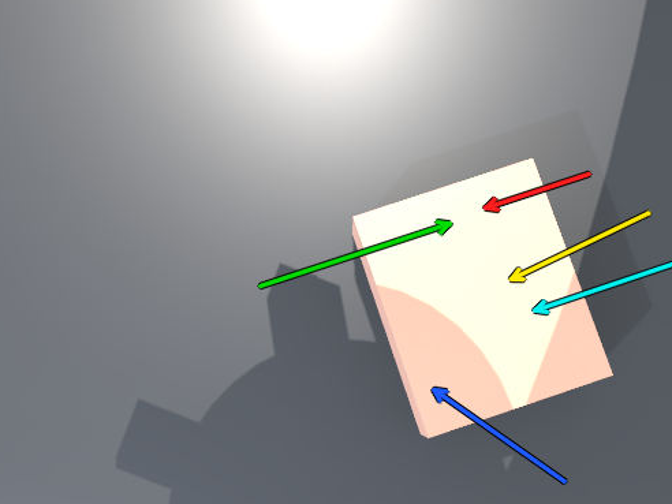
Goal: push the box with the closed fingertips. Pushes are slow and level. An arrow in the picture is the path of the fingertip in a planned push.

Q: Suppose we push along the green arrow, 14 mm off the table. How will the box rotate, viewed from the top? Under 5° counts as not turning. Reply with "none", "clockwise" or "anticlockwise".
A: clockwise

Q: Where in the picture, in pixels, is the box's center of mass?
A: [474, 300]

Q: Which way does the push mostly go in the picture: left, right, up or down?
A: right

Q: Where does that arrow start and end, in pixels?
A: From [260, 286] to [449, 223]
